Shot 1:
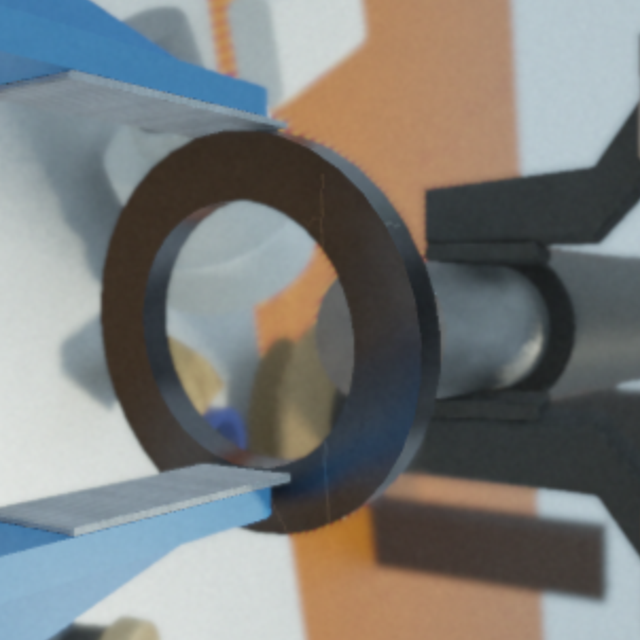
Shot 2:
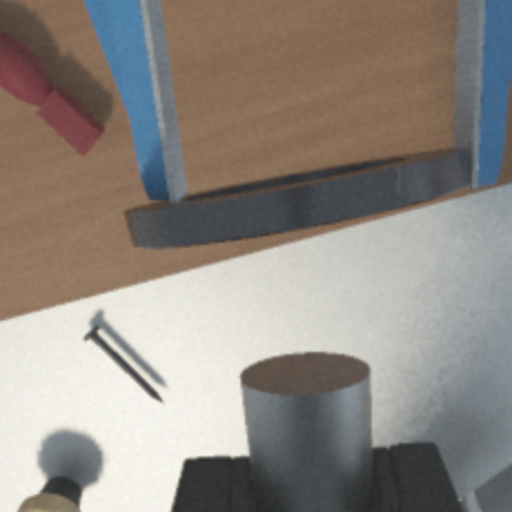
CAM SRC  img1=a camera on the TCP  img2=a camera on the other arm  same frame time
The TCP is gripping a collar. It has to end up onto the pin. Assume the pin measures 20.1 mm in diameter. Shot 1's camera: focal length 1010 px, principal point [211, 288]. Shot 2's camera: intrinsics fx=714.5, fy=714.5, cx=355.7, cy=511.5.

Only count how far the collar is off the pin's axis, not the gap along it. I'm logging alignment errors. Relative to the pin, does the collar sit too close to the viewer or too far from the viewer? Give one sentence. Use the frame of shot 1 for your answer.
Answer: It sits too far from the viewer.
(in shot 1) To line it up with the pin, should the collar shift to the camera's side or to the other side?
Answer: the camera's side
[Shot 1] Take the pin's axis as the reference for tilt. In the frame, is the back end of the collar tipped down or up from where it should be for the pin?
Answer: down
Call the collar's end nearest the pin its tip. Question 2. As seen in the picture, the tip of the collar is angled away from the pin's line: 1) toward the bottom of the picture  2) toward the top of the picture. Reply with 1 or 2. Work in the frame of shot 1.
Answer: 2
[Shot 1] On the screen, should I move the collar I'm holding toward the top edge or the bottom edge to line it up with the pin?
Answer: bottom
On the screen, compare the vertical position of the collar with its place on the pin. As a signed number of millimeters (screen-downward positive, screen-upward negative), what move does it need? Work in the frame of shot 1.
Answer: +1 mm
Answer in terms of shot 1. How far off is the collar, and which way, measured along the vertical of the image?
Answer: 1 mm toward the top
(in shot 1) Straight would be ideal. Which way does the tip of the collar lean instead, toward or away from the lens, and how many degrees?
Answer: Toward the lens, 3°
